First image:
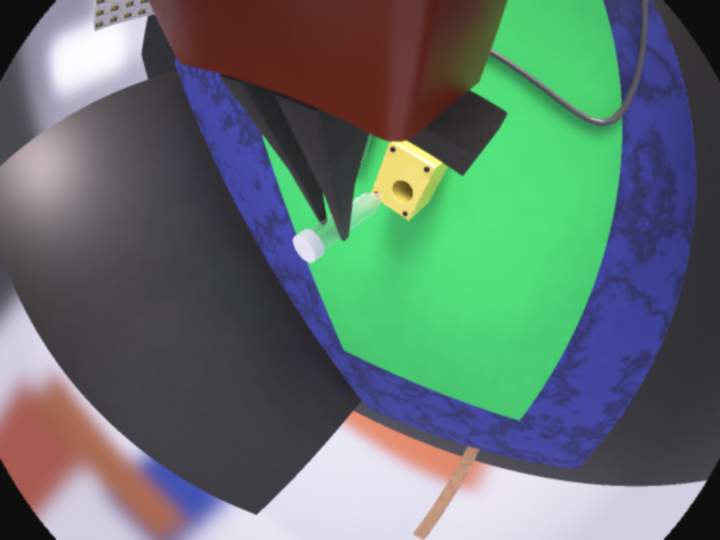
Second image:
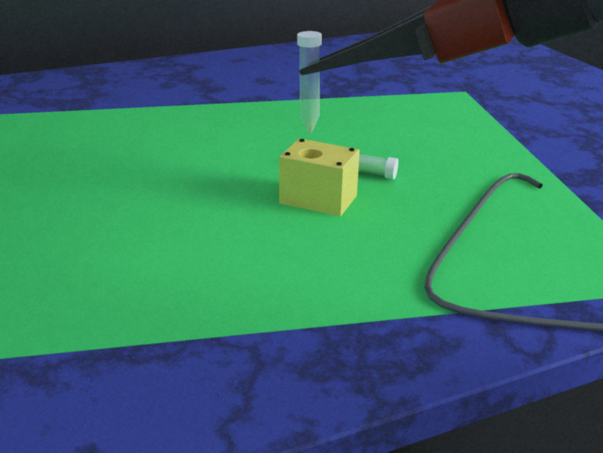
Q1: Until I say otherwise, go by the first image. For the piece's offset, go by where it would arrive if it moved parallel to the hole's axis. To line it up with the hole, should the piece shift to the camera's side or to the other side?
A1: the camera's side

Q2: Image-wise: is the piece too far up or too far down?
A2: Too far up

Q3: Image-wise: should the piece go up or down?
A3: Down

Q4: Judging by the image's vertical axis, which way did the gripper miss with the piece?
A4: Up

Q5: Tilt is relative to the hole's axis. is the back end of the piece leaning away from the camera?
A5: yes

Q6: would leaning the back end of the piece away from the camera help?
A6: no

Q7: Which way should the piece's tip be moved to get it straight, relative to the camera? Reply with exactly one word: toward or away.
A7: away
